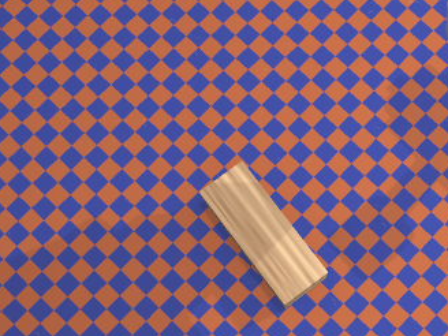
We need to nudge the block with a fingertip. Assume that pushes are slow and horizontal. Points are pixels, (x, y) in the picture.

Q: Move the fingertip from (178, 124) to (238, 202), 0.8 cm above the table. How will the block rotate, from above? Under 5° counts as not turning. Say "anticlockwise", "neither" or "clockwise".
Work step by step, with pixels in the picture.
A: In the picture, it goes mostly down.
The center of mass is at (264, 235).
The push's line passes through the center of mass.
Pushing down, through the center of mass, slides it with almost no turn.
Answer: neither
